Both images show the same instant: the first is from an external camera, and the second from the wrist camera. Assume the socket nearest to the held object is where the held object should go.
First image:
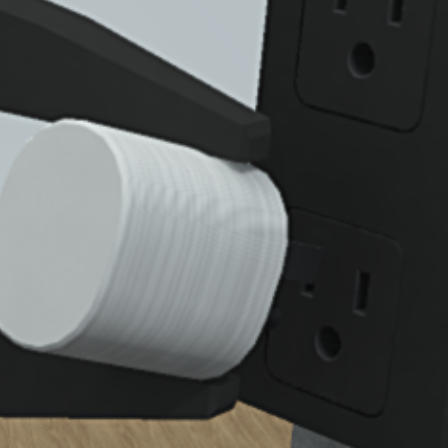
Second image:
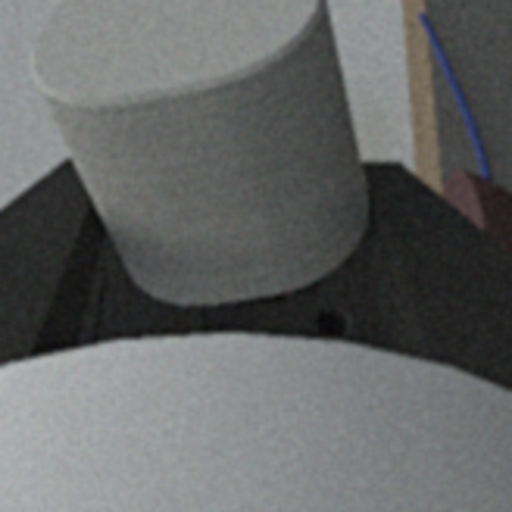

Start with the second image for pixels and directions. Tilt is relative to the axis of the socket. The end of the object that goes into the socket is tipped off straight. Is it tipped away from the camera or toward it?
away
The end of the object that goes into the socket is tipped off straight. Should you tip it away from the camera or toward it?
toward
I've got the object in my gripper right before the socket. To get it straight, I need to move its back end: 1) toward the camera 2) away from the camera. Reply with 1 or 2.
2
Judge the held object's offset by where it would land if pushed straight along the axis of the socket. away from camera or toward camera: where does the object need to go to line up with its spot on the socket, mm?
away from camera, 3 mm
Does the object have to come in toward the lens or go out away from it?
out
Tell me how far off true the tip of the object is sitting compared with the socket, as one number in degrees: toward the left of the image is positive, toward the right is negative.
-15°
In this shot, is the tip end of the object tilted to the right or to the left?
It's tilted to the right.
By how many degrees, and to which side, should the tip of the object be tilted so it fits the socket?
15° to the left
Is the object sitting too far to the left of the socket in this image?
Yes
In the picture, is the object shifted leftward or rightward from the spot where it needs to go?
It's shifted leftward.
